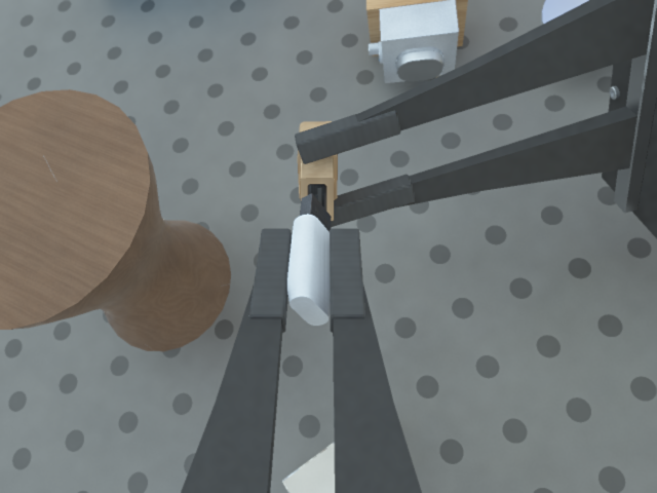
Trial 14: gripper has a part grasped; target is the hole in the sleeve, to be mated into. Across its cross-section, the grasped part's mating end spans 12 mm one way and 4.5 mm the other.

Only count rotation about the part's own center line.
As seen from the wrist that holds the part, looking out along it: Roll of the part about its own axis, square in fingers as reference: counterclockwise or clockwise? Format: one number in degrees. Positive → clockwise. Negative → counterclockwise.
-32
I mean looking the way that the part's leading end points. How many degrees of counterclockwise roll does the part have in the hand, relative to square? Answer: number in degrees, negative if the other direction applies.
32
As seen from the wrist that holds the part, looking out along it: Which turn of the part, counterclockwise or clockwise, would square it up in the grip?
Clockwise
